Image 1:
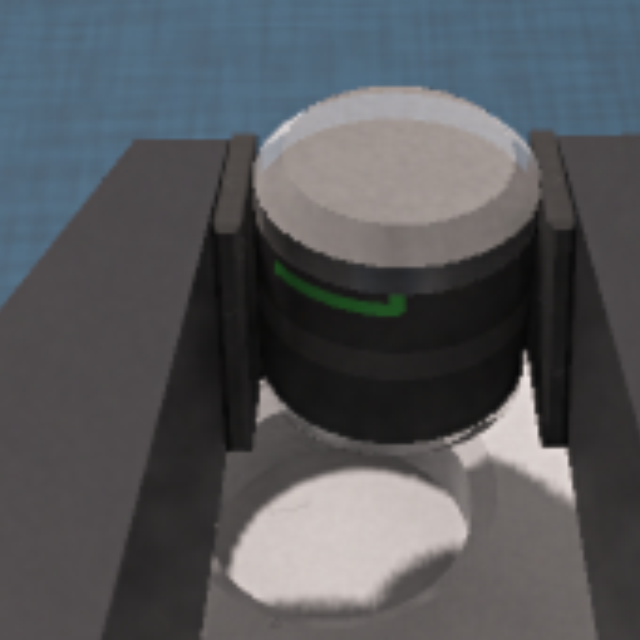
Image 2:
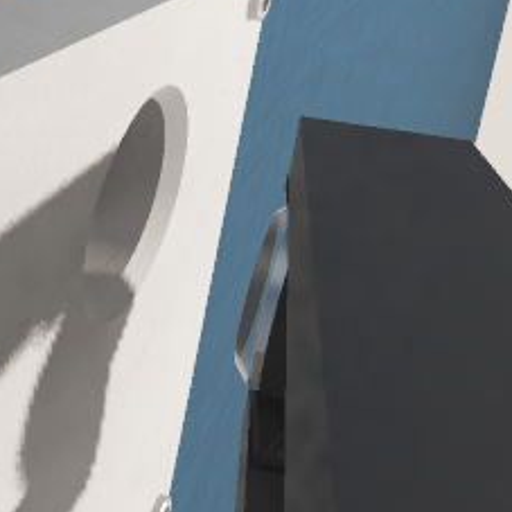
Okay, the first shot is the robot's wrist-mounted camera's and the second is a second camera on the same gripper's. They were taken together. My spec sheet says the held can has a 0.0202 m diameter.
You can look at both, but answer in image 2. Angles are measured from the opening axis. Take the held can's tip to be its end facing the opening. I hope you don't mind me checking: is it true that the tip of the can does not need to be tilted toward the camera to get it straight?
Yes
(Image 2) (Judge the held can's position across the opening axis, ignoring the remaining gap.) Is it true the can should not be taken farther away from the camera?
Yes
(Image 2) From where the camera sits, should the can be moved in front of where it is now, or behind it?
in front
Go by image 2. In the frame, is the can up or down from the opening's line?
It's down from the line in the frame.
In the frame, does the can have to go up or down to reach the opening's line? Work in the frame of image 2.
It has to go up in the frame.
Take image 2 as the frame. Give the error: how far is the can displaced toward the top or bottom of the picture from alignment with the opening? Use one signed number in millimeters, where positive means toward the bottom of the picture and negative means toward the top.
+4.2 mm
